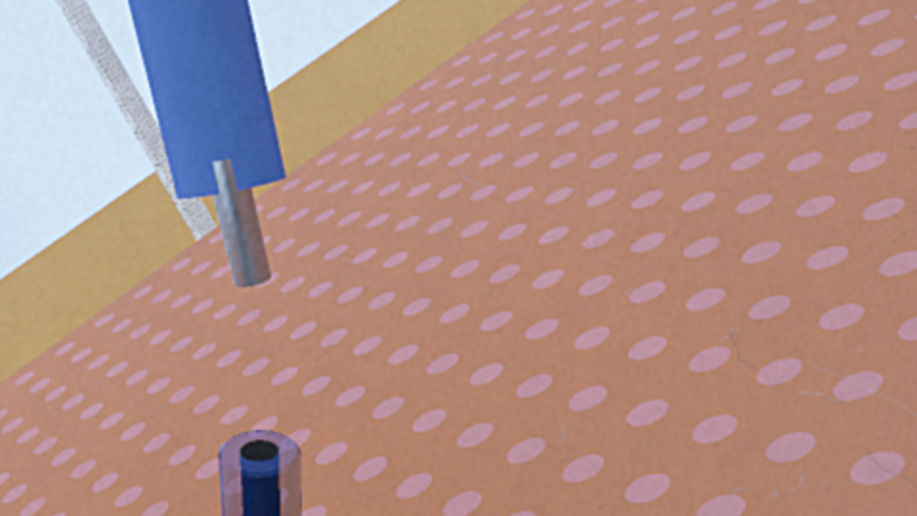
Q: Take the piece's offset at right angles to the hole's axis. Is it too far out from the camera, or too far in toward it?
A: Too far in toward the camera, 2.1 mm.

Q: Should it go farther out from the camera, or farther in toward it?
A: Farther out from the camera, 2.1 mm.

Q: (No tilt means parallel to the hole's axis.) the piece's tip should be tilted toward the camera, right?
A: no

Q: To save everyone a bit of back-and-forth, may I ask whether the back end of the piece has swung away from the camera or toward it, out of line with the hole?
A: Away

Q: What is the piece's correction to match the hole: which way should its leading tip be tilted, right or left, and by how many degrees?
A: Left, 10.6 degrees

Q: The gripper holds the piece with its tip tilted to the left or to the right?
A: The tip is tilted to the right.

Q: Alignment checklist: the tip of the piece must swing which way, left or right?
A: left
